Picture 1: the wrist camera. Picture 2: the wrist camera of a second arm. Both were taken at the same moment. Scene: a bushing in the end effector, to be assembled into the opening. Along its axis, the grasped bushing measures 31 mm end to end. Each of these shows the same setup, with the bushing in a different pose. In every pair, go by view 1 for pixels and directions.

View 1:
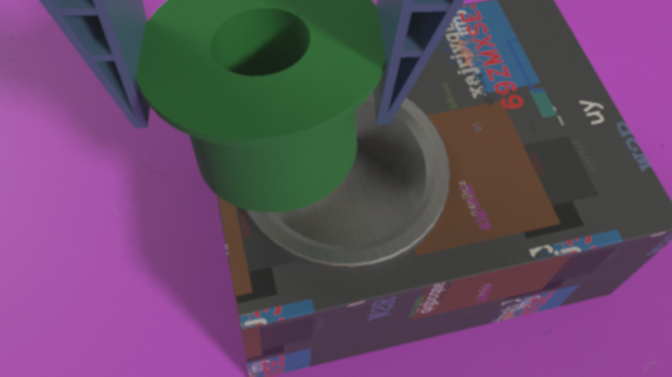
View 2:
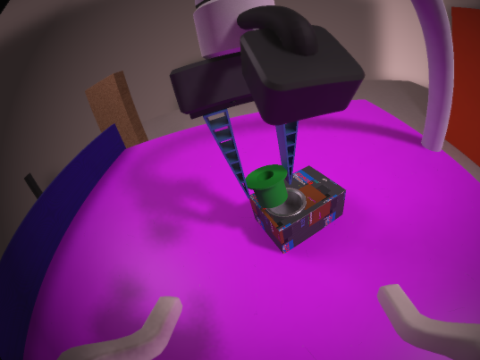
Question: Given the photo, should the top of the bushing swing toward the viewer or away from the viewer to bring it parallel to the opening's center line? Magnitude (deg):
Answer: 8.3° toward
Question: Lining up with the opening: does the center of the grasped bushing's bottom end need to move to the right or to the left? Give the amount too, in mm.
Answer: 15.4 mm right
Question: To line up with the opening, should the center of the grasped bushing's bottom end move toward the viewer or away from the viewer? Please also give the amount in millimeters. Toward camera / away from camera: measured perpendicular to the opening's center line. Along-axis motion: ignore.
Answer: 4.7 mm away
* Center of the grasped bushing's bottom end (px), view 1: (276, 144)
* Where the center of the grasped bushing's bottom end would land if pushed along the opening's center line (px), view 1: (277, 175)
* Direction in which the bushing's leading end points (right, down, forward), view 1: [0.07, 0.69, 0.72]
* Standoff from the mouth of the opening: 14.8 mm

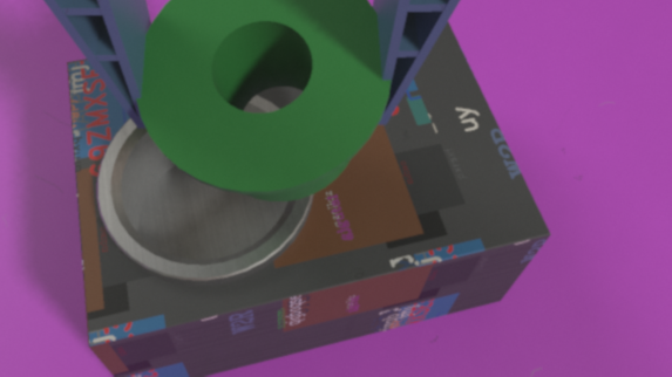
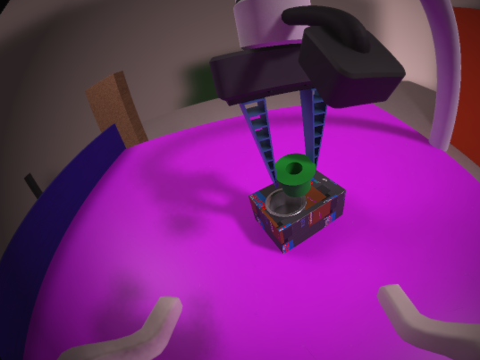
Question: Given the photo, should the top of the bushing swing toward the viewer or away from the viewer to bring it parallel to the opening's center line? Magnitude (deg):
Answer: 10.5° away
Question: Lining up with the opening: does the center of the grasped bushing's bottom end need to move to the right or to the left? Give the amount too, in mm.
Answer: 18.3 mm left
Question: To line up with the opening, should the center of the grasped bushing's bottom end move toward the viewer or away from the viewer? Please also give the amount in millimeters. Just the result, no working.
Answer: 2.4 mm toward
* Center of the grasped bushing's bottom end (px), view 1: (281, 124)
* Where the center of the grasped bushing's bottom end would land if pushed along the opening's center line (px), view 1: (281, 156)
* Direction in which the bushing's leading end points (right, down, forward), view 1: [0.09, 0.40, 0.91]
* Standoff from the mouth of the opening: 14.7 mm

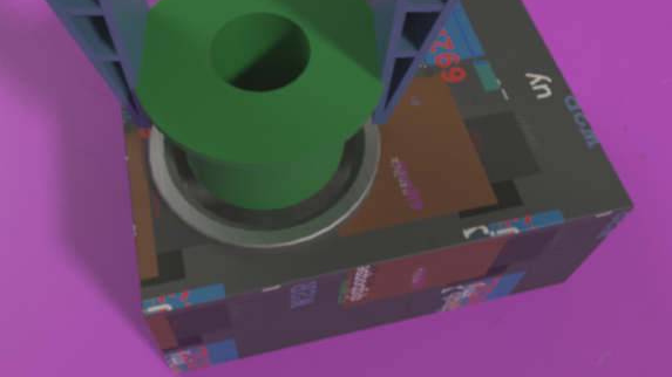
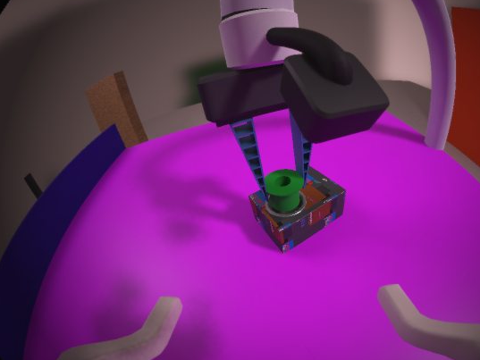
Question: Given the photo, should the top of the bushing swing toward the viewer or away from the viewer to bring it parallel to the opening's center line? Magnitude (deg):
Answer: 0.0°
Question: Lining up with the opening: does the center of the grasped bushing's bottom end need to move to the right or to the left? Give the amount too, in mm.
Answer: 0.0 mm
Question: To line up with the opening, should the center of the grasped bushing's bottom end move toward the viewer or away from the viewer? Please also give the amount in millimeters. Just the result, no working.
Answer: 0.0 mm
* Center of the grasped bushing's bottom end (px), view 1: (264, 136)
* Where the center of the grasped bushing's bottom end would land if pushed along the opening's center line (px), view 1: (264, 137)
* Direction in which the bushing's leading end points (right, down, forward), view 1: [-0.01, 0.58, 0.82]
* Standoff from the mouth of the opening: 0.1 mm

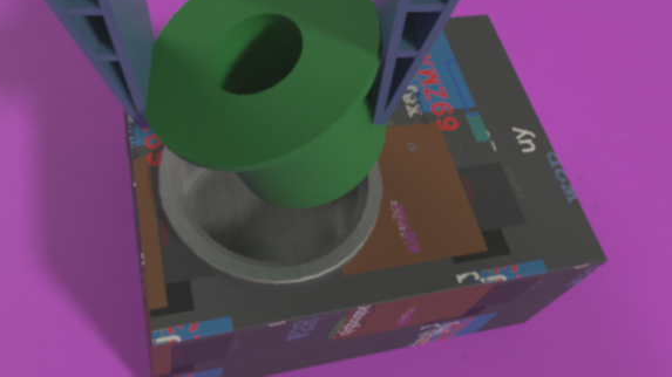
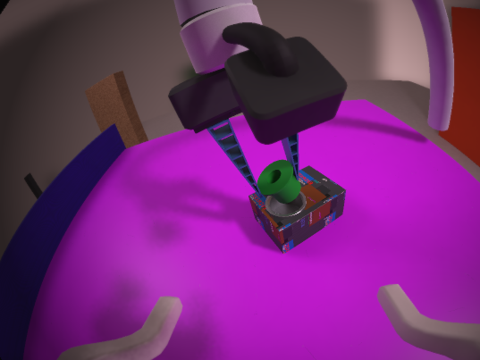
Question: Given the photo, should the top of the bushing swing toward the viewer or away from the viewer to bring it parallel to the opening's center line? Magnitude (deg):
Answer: 7.7° away
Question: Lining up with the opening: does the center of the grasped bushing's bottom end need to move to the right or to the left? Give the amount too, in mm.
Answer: 5.1 mm left
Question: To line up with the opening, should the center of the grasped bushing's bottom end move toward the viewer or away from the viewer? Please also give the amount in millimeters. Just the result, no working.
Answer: 5.8 mm toward
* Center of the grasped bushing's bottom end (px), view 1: (307, 134)
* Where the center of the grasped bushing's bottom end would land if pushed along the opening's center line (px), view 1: (300, 158)
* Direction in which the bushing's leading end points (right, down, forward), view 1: [0.32, 0.55, 0.77]
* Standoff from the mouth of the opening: 10.8 mm

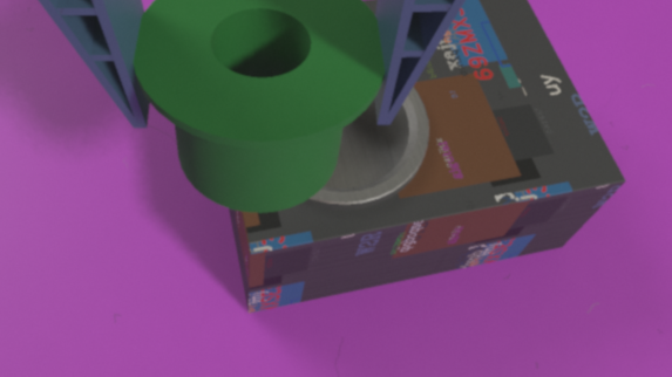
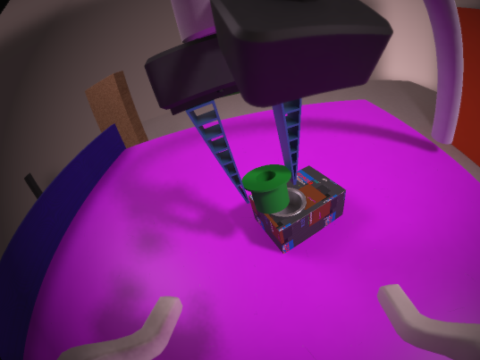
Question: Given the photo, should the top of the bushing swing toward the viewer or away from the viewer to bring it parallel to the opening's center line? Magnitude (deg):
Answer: 7.8° toward
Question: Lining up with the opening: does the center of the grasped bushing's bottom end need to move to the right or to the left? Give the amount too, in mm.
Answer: 18.5 mm right
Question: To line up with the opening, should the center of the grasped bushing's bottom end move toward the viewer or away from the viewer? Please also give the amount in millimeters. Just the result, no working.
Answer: 29.0 mm away
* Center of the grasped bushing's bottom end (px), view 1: (258, 144)
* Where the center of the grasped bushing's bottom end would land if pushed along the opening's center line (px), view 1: (256, 204)
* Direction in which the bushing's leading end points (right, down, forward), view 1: [-0.06, 0.68, 0.73]
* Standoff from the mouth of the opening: 30.7 mm
